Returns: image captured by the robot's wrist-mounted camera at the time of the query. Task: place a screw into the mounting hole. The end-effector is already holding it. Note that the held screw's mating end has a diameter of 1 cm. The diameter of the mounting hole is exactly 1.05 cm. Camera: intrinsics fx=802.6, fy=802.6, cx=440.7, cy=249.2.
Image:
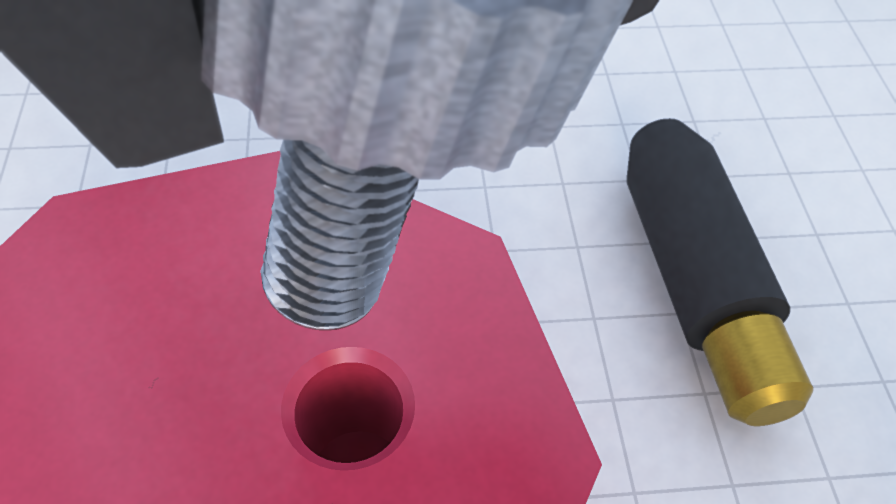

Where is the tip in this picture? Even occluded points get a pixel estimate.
(320,282)
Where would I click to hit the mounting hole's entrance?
(348,405)
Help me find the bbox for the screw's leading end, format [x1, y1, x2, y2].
[261, 237, 377, 331]
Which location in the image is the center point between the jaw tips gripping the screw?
(397,71)
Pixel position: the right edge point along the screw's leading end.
(376,281)
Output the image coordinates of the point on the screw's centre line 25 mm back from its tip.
(382,43)
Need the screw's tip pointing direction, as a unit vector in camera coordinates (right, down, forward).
[-0.26, 0.60, 0.76]
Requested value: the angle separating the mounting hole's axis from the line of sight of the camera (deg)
25°
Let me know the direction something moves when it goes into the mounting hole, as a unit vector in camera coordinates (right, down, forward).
[-0.03, 0.59, 0.81]
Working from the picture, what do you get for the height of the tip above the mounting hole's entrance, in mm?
15.2 mm
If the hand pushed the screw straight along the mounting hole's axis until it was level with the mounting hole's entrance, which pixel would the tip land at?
(334,368)
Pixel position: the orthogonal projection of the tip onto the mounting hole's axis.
(337,324)
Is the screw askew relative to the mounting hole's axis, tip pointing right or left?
Left
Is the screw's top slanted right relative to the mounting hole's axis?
Yes
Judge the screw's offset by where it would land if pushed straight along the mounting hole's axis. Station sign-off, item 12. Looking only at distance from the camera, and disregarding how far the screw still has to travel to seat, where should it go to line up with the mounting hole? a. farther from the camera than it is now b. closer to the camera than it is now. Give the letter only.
b
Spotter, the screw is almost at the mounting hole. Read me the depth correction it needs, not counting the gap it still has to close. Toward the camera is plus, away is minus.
+4.2 mm
